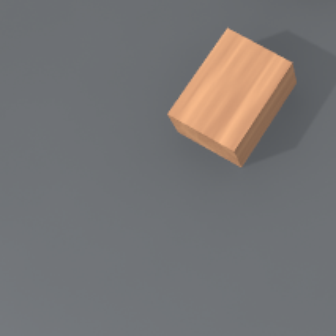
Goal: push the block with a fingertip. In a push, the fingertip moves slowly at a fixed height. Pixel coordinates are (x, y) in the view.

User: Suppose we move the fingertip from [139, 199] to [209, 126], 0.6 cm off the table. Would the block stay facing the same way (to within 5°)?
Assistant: Yes.
